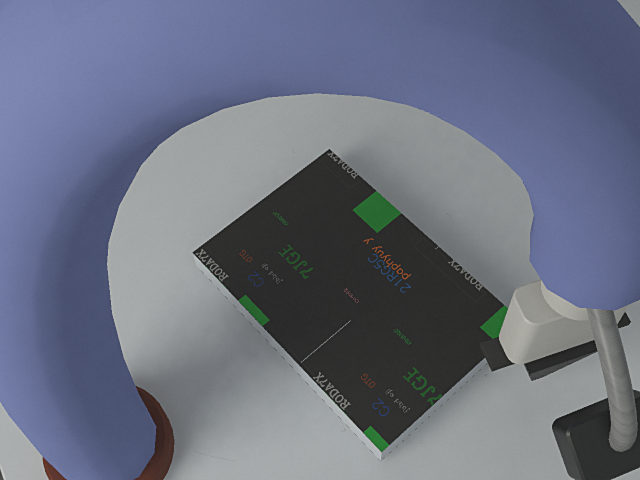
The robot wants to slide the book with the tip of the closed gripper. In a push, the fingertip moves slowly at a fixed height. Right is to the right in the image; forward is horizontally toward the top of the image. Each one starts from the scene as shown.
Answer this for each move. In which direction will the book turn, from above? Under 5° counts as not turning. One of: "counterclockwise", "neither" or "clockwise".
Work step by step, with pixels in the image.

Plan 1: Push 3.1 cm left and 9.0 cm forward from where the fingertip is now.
Center of mass: (353, 292)
Path: (535, 375) to (481, 265)
Looking along the push, its line passes 10.1 cm right of the center of mass.
Pushing on the right turns it counterclockwise.
Answer: counterclockwise

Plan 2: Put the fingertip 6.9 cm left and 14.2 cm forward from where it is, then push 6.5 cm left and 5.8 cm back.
Center of mass: (353, 292)
Path: (426, 209) to (346, 275)
Looking along the push, its line passes 1.5 cm right of the center of mass.
Pushing on the right turns it counterclockwise.
Answer: counterclockwise

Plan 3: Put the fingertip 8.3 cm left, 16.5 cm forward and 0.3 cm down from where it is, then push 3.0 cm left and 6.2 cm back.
Center of mass: (353, 292)
Path: (408, 188) to (373, 255)
The line of the push goes through the center of mass.
That leaves almost no lever to turn it.
Answer: neither

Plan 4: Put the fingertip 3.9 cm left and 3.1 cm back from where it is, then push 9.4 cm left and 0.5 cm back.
Center of mass: (353, 292)
Path: (484, 417) to (351, 426)
Looking along the push, its line passes 10.5 cm left of the center of mass.
Pushing on the left turns it clockwise.
Answer: clockwise

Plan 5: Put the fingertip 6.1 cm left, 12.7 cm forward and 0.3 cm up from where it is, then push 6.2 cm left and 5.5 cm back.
Center of mass: (353, 292)
Path: (438, 223) to (361, 287)
Looking along the push, its line passes 0.2 cm left of the center of mass.
That leaves almost no lever to turn it.
Answer: neither
